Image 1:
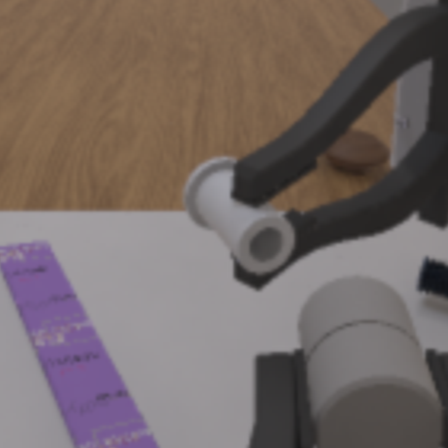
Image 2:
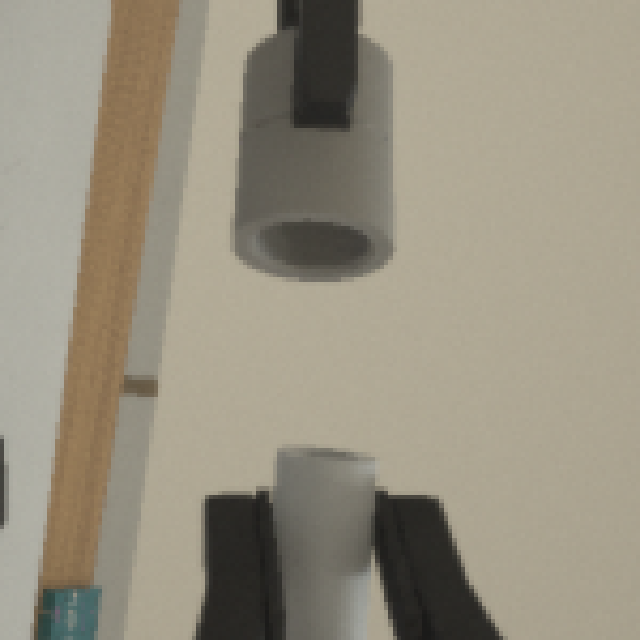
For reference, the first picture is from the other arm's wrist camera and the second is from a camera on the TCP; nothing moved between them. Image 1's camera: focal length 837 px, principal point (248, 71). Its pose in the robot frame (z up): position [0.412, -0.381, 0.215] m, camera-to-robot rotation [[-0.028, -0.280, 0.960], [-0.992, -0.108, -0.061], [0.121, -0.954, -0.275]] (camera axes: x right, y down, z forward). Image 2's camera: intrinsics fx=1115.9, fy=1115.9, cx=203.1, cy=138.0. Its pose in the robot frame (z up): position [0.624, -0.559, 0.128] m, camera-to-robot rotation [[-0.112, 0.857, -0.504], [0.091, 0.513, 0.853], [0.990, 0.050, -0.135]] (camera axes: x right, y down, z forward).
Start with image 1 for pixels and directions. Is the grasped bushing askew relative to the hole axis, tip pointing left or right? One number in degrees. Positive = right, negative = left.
+22
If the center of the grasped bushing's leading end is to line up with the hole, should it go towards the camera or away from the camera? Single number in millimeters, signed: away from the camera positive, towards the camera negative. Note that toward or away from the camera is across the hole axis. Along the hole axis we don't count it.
+7.4
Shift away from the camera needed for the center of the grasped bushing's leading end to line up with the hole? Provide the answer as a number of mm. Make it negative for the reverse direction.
+7.4
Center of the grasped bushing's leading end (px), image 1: (266, 244)
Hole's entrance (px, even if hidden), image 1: (353, 324)
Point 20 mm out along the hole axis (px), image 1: (340, 270)
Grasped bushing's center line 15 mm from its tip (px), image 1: (240, 216)
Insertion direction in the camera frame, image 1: [0.02, 0.31, -0.95]
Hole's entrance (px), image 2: (312, 249)
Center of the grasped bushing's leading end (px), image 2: (327, 454)
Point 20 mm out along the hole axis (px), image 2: (307, 389)
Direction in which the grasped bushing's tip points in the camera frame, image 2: [0.09, -0.99, 0.14]
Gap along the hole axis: 23.6 mm
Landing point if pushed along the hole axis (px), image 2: (330, 297)
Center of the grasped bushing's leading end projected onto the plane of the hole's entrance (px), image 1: (271, 305)
